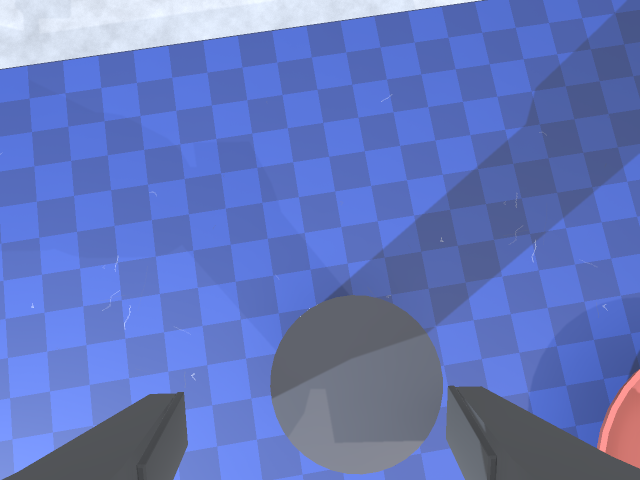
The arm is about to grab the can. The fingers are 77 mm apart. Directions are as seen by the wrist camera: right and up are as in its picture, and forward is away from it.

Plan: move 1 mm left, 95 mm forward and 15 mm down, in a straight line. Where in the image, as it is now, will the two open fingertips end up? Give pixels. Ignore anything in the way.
(239, 375) and (392, 372)

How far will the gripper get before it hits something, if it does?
About 6 mm
